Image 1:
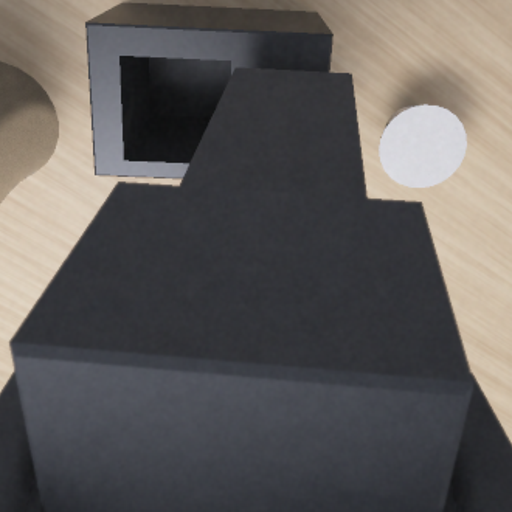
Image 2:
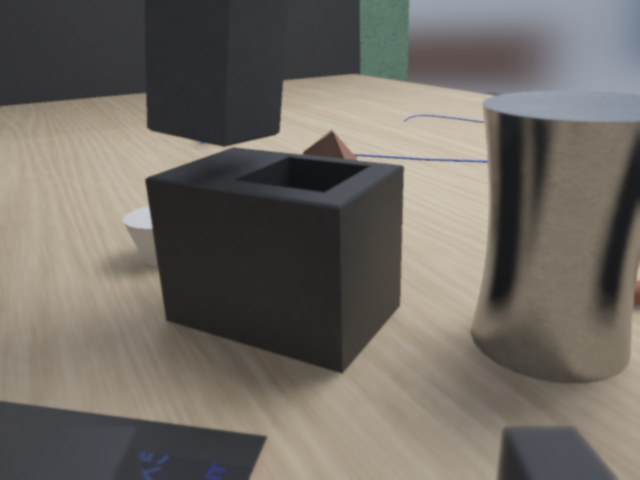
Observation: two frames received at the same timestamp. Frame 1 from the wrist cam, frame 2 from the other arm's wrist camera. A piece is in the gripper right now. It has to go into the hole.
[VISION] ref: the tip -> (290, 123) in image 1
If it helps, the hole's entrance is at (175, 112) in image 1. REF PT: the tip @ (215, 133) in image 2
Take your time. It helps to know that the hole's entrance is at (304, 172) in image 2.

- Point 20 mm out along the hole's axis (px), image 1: (167, 130)
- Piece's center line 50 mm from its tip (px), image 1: (280, 196)
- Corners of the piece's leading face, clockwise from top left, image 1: (239, 70), (347, 76), (338, 173), (238, 167)
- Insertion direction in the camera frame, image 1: [-0.01, -0.39, 0.92]
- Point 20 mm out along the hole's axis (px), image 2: (302, 115)
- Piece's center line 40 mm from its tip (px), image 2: (218, 19)
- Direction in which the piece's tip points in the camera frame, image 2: [-0.09, 0.93, 0.36]
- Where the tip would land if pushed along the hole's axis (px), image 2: (218, 163)
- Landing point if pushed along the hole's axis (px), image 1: (289, 113)
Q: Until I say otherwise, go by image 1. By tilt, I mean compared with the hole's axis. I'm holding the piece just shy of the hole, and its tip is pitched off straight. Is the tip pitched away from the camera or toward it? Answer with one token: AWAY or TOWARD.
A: TOWARD
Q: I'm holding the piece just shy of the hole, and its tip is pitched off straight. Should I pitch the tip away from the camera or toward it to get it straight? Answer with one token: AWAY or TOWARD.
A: AWAY
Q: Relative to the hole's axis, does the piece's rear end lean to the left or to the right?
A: Left
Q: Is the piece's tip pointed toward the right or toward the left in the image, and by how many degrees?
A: Toward the right, 5°
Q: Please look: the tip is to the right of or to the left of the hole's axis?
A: Right
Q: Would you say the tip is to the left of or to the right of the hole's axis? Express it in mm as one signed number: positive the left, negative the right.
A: -37.0
